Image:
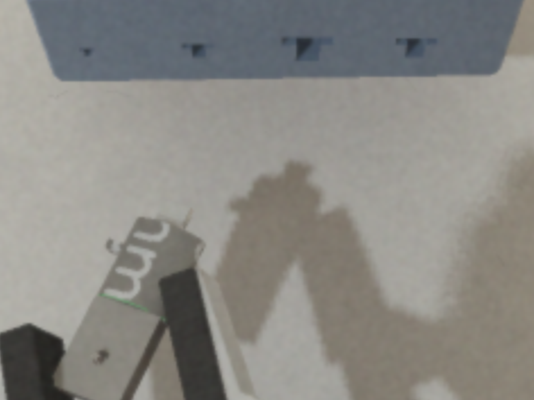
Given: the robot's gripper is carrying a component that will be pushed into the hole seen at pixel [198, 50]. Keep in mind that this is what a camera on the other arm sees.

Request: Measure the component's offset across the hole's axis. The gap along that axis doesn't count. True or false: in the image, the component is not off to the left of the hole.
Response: False

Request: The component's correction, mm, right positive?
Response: 2.3 mm

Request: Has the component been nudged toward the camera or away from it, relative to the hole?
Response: Away from it

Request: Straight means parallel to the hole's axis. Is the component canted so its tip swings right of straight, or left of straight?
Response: Right

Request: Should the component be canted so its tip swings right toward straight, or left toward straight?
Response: Left
